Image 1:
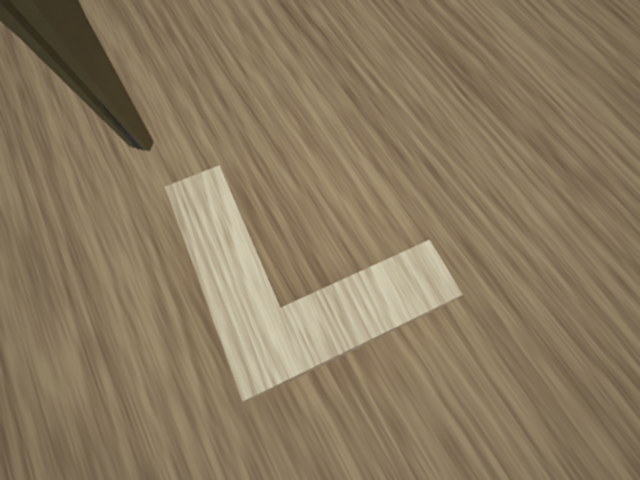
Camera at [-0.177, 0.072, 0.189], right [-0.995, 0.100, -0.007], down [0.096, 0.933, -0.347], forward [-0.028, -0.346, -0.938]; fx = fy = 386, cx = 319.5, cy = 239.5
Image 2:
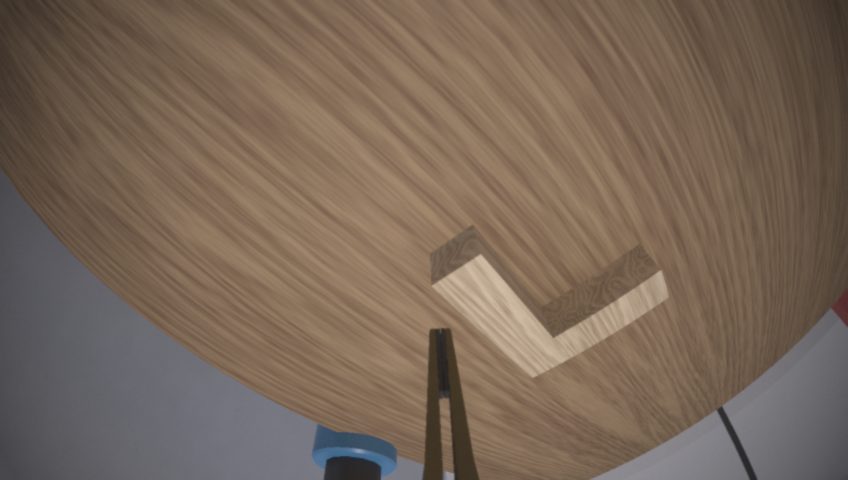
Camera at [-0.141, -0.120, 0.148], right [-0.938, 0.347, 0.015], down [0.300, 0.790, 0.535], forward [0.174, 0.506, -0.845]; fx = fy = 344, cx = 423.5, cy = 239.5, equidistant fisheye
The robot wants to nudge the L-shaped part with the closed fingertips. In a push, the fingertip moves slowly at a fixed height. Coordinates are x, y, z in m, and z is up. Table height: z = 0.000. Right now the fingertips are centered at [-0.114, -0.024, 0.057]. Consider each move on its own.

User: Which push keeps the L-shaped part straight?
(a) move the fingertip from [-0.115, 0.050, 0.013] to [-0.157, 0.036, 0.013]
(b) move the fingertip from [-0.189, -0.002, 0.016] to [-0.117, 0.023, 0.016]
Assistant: (a)

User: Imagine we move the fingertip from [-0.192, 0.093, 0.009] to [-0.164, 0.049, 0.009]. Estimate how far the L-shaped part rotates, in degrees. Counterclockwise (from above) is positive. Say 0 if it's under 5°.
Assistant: -10

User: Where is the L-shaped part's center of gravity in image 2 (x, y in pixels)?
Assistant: [550, 308]

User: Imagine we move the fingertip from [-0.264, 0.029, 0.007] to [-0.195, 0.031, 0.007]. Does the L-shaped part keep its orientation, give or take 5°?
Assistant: Yes

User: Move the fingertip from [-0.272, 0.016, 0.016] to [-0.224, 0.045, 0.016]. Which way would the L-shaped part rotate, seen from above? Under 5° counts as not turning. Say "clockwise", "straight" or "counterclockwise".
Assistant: clockwise

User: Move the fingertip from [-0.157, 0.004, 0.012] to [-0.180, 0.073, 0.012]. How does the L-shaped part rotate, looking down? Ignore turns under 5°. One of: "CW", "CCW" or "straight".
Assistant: straight

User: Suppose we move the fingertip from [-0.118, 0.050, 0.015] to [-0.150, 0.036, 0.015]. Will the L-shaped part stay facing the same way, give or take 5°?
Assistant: Yes

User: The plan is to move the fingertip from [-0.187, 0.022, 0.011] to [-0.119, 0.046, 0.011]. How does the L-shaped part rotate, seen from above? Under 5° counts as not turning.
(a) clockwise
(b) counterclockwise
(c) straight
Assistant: c

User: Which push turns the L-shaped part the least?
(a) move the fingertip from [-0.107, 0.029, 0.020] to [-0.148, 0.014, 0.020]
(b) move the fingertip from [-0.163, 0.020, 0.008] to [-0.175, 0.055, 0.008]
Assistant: (b)

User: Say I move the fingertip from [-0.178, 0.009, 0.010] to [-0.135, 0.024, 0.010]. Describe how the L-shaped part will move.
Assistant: It slides, and turns counterclockwise by about 15° (seen from above).

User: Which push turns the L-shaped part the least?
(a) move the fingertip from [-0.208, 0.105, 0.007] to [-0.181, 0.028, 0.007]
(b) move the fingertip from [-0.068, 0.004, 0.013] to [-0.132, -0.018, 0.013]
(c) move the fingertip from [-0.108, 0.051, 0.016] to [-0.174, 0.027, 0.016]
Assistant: (c)

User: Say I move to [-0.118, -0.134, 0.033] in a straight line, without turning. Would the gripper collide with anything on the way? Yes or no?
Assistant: No
